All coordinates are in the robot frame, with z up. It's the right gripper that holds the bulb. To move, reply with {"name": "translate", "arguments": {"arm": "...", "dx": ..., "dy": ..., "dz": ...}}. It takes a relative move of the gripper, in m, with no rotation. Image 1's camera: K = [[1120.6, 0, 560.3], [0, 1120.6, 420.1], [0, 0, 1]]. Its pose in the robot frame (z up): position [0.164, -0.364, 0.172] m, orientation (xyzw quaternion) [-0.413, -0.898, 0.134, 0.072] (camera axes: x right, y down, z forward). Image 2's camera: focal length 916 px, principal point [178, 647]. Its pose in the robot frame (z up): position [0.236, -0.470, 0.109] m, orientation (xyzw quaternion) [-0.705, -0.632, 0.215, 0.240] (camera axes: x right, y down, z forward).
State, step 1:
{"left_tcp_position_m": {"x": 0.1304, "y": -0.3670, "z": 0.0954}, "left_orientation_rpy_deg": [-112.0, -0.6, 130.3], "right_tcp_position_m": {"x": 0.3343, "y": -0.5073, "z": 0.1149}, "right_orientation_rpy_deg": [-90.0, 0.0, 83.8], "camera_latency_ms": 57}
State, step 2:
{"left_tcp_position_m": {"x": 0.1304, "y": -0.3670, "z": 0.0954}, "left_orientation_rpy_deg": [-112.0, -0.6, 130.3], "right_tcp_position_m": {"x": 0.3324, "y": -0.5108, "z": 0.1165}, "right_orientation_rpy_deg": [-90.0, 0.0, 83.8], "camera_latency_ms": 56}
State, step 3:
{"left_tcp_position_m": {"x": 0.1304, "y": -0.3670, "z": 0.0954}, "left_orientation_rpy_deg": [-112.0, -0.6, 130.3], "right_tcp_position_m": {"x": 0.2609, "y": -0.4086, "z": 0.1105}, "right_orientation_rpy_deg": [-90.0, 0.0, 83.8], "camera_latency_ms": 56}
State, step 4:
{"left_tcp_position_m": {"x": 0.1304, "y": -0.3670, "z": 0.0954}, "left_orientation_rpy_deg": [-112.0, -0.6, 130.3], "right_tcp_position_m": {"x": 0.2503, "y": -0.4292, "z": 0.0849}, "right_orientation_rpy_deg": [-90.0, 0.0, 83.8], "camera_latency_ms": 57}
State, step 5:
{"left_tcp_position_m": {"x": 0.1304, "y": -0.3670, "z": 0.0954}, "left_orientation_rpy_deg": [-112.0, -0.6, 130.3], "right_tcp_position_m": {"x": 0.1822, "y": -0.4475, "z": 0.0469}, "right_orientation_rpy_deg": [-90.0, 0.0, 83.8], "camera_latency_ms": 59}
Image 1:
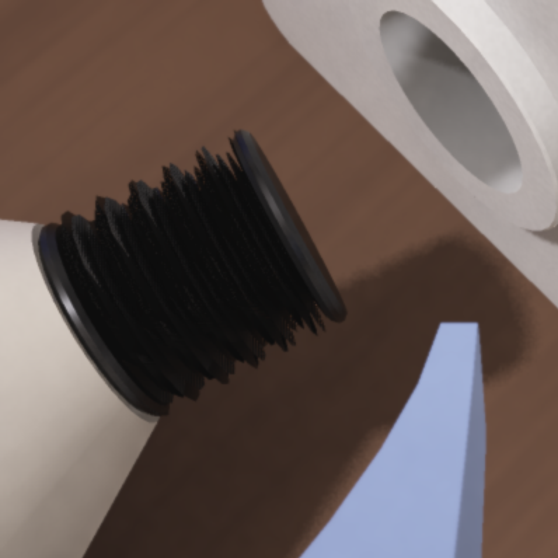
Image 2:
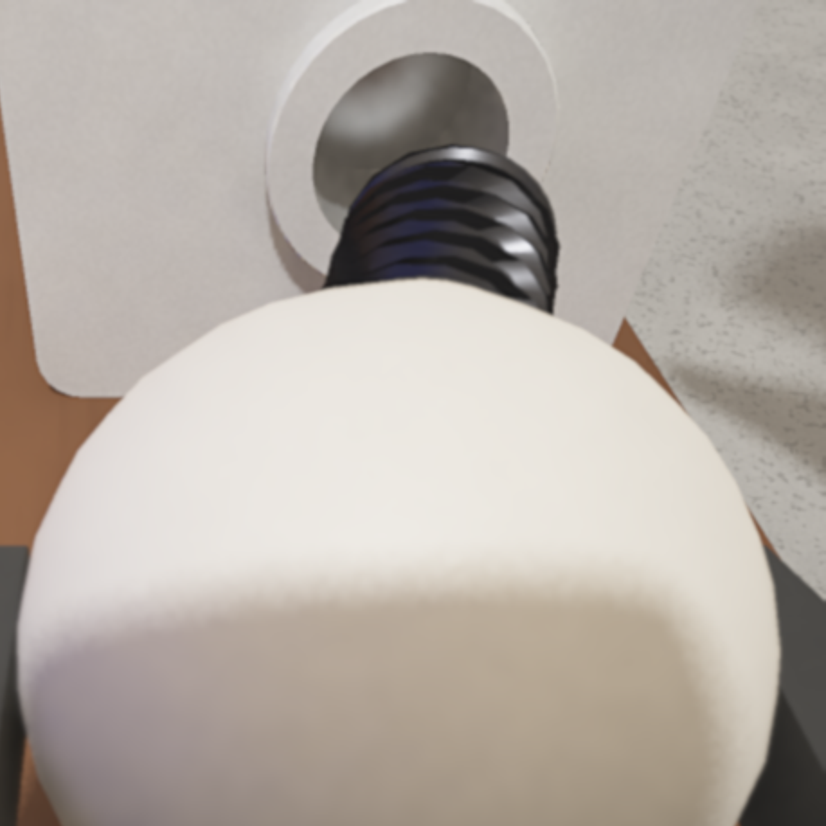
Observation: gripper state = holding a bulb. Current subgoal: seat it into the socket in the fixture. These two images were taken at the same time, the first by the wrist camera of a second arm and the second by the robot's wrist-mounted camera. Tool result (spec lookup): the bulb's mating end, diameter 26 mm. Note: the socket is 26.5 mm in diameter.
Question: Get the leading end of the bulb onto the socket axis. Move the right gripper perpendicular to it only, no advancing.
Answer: {"name": "translate", "arguments": {"arm": "right", "dx": 0.0000, "dy": -0.0004, "dz": -0.0009}}
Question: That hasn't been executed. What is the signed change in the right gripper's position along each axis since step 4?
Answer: {"x": -0.0681, "y": -0.0183, "z": -0.0380}
